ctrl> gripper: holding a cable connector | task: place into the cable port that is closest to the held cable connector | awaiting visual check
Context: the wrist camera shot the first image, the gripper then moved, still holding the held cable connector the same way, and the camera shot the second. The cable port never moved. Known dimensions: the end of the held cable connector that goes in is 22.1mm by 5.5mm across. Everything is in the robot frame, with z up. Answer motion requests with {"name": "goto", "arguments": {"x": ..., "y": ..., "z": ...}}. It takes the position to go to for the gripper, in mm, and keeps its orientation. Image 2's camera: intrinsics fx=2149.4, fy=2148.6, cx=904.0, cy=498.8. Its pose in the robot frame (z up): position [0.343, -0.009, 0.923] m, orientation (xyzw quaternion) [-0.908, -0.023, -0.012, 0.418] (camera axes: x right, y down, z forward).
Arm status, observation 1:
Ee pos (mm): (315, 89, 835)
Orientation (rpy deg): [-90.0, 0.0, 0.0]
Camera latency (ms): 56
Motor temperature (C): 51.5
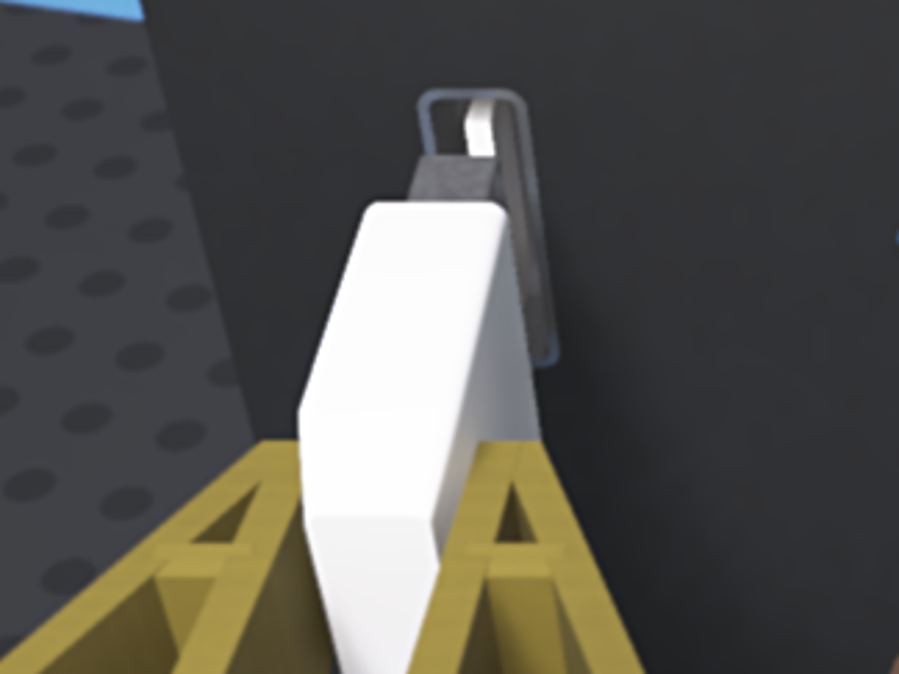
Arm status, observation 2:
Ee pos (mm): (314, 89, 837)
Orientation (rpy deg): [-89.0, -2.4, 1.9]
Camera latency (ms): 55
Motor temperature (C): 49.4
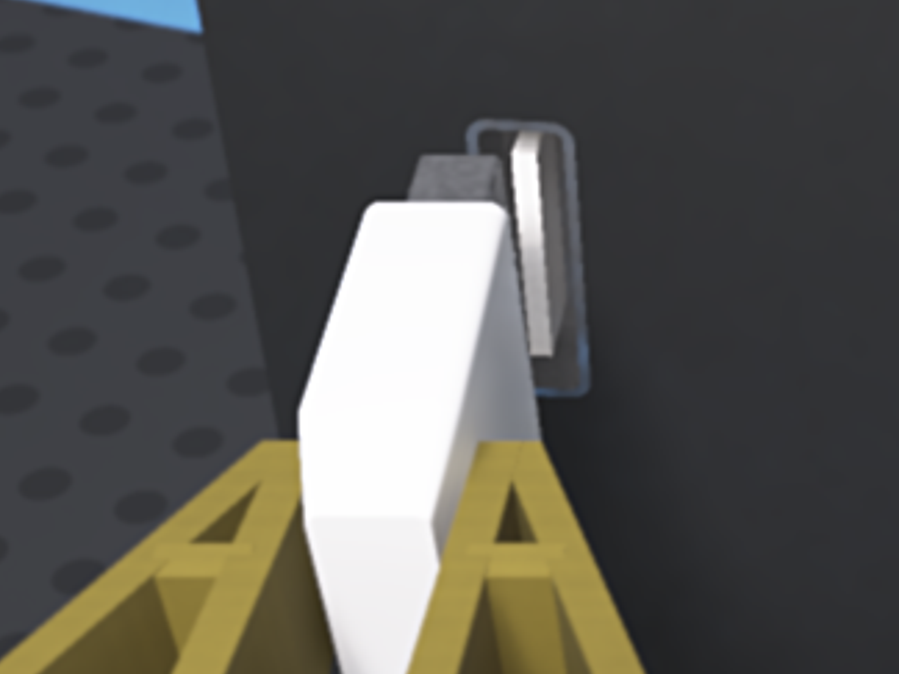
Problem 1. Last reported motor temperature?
49.4 C
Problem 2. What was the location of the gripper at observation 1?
(315, 89, 835)
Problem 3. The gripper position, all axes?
(314, 89, 837)
